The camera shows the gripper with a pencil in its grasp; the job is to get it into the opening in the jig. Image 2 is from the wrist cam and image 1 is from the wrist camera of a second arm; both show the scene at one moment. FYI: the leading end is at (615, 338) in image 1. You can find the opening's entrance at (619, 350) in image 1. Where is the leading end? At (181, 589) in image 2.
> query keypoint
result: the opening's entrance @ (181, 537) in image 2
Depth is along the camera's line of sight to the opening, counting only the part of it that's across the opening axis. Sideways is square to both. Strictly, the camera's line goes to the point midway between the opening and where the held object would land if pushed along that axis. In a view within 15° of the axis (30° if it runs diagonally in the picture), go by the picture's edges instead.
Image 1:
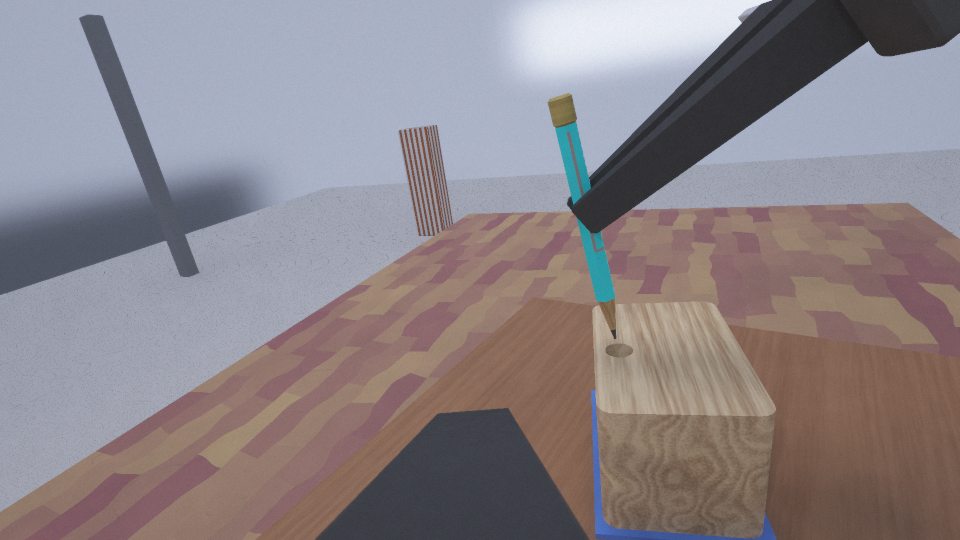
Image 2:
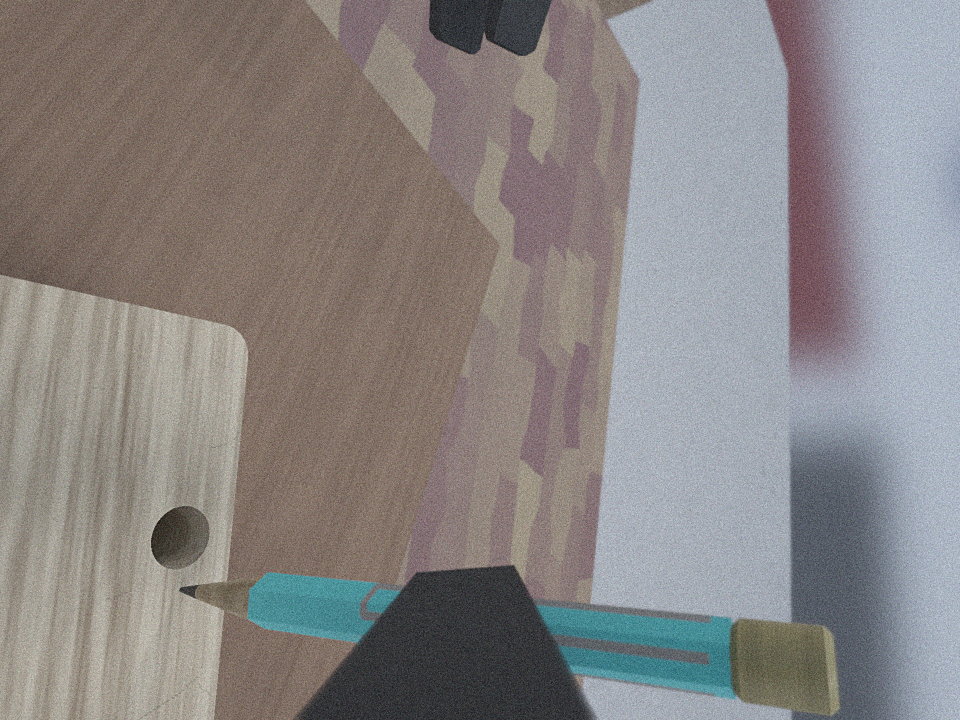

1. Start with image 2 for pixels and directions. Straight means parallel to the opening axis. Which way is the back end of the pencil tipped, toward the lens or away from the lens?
Away from the lens

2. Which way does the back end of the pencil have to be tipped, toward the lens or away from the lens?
Toward the lens

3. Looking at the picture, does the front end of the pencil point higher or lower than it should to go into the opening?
lower

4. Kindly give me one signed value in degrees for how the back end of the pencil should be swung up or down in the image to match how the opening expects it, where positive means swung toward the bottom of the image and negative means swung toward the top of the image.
+3.9°

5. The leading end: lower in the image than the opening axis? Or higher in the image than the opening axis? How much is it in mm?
10.2 mm lower

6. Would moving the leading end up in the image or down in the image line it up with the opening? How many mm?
10.2 mm up
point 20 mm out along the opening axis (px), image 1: (617, 314)
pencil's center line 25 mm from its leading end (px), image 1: (605, 296)
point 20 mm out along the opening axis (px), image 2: (235, 546)
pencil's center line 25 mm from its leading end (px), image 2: (268, 600)
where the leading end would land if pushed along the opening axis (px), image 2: (180, 589)
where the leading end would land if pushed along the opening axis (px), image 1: (615, 339)

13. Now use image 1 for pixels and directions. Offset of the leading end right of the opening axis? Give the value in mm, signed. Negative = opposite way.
-1.6

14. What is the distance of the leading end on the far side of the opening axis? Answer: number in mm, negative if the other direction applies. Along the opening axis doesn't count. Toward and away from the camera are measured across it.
10.8

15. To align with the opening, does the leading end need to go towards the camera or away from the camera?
towards
